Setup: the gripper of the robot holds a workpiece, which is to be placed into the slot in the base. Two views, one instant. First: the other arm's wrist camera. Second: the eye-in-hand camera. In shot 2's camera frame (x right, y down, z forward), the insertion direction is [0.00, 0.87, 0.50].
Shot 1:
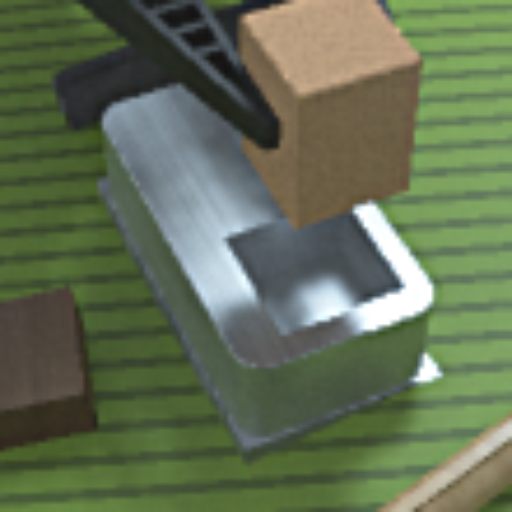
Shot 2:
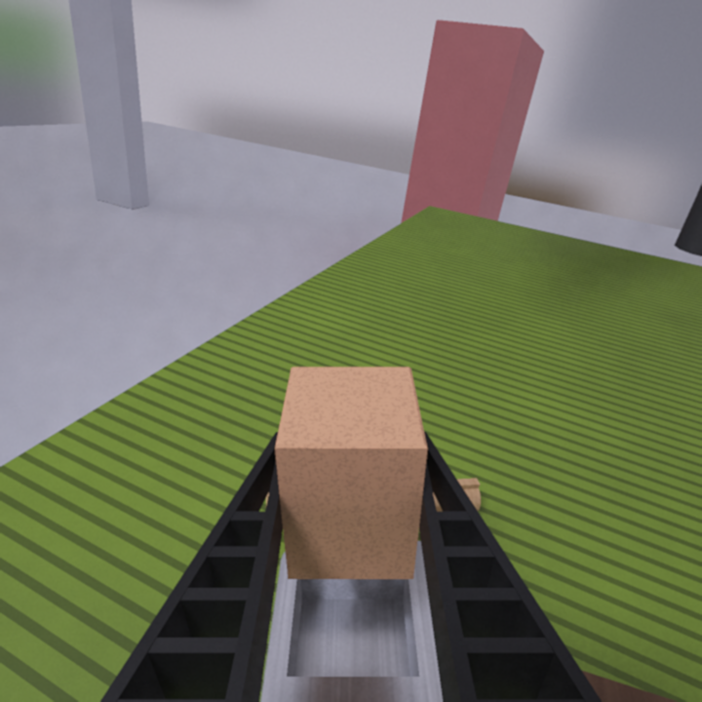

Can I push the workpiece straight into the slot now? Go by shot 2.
Yes. It's lined up and straight, so slide it straight in.
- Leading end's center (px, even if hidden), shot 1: (323, 170)
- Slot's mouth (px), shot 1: (314, 263)
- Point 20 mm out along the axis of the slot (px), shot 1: (317, 202)
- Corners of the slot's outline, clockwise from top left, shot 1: (223, 238), (344, 196), (408, 288), (282, 335)
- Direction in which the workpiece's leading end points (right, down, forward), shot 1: [-0.09, 0.62, 0.78]
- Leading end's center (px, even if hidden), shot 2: (350, 529)
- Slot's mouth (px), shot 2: (352, 612)
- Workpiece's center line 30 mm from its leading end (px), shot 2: (351, 428)
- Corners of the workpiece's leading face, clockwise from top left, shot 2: (301, 489), (399, 489), (410, 578), (290, 578)
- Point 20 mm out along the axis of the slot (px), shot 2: (353, 563)
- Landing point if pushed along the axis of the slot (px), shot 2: (350, 607)
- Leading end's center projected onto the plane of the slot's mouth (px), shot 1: (319, 265)
